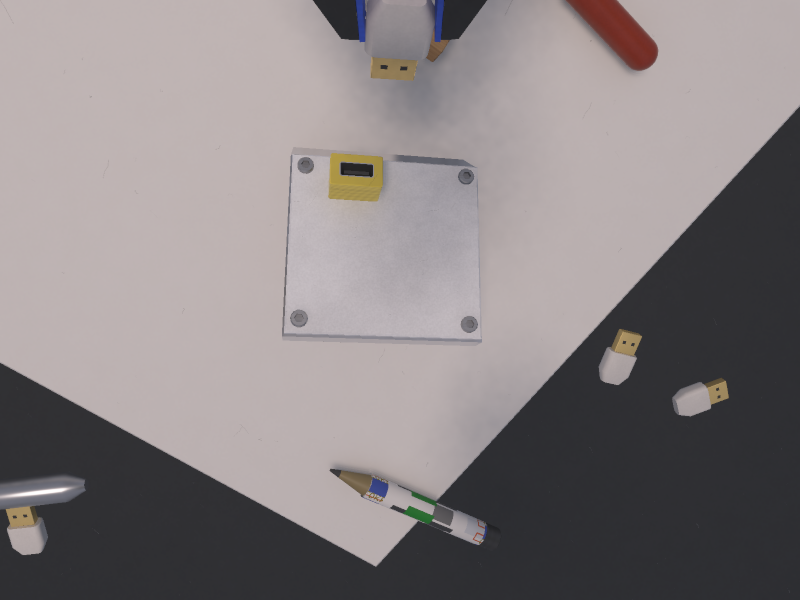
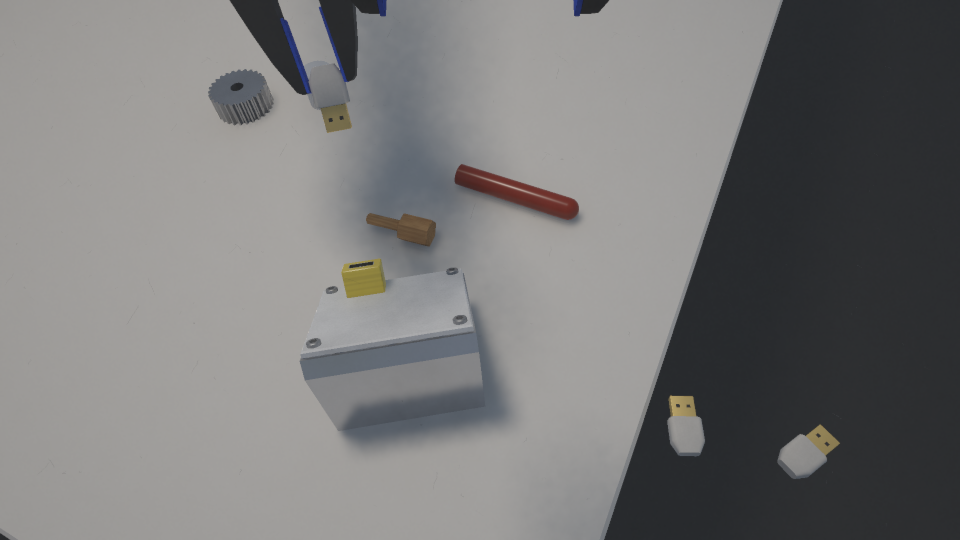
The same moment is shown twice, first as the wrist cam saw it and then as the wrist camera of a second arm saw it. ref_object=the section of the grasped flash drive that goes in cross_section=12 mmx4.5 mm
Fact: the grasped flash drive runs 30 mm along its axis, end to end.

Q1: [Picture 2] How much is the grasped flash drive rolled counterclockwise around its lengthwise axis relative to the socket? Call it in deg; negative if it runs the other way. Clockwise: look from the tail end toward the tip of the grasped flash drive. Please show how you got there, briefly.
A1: Across its tip, its midline runs from (327, 132) to (351, 127)
Matched to the socket, that would run from (327, 132) to (351, 127)
So it's rolled about 0°
Final answer: 0
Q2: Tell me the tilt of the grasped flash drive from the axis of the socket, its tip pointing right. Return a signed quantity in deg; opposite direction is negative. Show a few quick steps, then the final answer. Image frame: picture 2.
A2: Tip at (339, 130)
30 mm back along its center line: (323, 66)
If it were straight, that would be at (326, 65)
The difference has a component of 3.1 px left
At about 2.17 px/mm, that's 3.1 / 2.17 = 1.4 mm
Its tail end leans asin(1.4 / 30) = 3° that way, so its tip points right
Final answer: +3
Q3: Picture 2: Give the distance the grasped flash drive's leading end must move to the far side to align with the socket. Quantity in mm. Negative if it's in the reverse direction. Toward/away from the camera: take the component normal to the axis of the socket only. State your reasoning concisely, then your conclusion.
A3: Picture 2: tip at (339, 130), socket at (361, 264)
Picture 1: tip at (392, 72), socket at (356, 169)
Let g be the gap along the axis, d the offset away from picture 2's camera, and s the offset to the right in picture 2
s ≈ 3.4 mm
In picture 2 it looks 66.3 mm out along the axis: 0.95 g + 0.32 d = 66.3
In picture 1 it looks 27.7 mm out along the axis: 0.43 g + 0.86 d + 0.27 s = 27.7
Solving: g = 71.3 mm, d = -4.5 mm
Final answer: +4.5
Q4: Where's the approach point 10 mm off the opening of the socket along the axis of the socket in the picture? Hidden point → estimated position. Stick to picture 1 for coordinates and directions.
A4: (358, 158)
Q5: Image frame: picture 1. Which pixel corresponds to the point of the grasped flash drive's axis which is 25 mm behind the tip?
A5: (401, 11)
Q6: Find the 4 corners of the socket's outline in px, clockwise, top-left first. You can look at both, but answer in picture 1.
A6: (340, 162), (373, 164), (372, 177), (340, 174)
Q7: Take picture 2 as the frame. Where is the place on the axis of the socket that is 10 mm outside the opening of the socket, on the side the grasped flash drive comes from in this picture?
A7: (357, 247)
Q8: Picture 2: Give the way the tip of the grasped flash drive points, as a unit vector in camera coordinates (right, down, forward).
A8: [0.18, 0.92, 0.36]
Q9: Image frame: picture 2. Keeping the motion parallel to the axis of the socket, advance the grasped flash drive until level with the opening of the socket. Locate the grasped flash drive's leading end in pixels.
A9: (368, 266)
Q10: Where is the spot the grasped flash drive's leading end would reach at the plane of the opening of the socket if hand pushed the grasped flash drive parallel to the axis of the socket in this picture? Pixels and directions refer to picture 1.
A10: (366, 179)
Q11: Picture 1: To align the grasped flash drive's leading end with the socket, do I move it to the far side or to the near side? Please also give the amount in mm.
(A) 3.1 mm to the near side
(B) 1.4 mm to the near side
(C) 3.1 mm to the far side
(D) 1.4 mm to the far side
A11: C
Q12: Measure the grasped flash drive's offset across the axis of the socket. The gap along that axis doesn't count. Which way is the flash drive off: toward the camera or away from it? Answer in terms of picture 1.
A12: Toward the camera, 3.1 mm.
